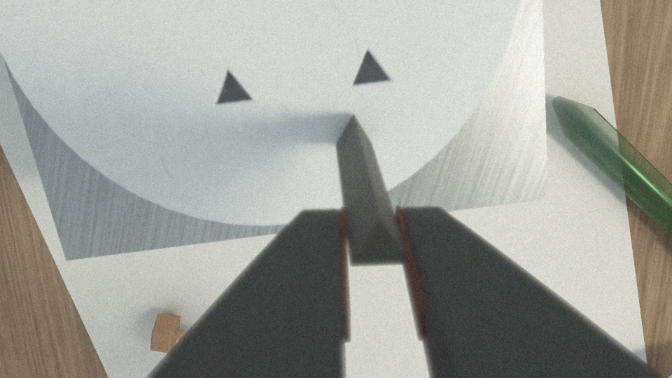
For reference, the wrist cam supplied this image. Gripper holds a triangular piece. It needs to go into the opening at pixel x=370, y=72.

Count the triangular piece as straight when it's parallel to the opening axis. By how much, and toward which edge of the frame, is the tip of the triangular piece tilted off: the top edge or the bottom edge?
5° toward the top edge
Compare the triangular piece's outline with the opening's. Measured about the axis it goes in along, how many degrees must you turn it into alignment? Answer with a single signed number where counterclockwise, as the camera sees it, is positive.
+7 degrees
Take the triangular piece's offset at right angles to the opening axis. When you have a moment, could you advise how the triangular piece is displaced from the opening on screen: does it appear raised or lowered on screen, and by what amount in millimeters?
Lowered, 13 mm
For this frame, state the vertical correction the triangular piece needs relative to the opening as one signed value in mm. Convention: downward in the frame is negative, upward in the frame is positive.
+13 mm
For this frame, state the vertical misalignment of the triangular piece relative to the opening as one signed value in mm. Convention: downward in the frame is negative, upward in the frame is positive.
-13 mm
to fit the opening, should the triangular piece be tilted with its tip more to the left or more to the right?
right
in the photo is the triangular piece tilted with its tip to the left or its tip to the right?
left
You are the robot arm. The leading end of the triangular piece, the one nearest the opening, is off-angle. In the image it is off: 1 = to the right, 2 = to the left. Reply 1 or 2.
2
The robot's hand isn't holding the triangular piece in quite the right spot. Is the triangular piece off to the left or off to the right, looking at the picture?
It's off to the left.
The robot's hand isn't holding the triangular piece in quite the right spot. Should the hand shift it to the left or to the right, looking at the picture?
It should shift it to the right.
